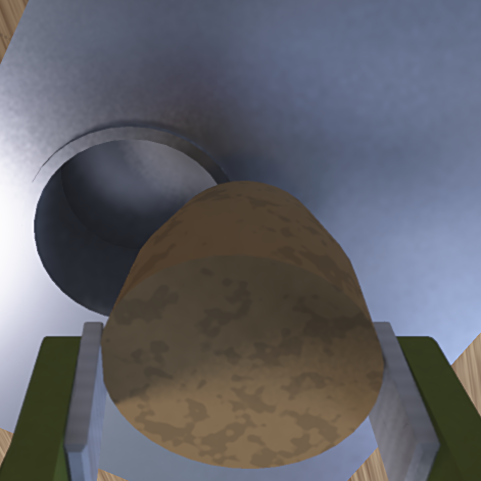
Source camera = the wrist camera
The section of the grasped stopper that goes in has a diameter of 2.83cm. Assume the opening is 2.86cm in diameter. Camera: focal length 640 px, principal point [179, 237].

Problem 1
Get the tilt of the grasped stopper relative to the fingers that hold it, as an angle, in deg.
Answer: 8°
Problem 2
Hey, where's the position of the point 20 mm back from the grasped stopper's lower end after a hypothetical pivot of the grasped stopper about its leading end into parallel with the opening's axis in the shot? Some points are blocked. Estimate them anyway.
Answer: [262, 327]
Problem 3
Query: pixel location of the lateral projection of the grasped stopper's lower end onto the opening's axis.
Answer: [131, 246]
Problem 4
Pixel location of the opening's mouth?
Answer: [133, 235]
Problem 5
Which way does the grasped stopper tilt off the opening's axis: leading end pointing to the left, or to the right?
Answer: right
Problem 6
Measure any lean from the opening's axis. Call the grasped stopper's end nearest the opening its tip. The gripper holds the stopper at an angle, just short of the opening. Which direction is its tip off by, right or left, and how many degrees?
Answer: Right, 7 degrees
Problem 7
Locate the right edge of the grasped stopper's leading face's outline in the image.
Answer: [321, 251]
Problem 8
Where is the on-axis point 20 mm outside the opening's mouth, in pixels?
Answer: [123, 307]
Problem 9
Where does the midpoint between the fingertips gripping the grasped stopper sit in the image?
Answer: [234, 350]
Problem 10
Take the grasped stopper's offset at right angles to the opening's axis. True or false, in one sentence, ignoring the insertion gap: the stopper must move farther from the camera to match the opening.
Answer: False, it must not move farther from the camera.
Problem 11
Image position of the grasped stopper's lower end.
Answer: [244, 249]
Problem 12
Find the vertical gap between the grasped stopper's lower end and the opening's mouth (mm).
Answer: 3.6 mm
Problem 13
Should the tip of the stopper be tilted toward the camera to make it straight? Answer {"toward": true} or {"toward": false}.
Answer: {"toward": false}
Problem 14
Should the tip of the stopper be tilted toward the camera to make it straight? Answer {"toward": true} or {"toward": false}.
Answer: {"toward": false}
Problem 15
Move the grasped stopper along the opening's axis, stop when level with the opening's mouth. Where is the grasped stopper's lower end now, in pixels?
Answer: [241, 238]
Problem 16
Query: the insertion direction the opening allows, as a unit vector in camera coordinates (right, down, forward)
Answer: [-0.01, -0.42, 0.91]
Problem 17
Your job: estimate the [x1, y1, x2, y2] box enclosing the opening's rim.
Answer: [33, 140, 231, 319]
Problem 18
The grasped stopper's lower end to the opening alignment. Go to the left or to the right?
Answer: left
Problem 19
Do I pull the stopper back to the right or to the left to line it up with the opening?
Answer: left
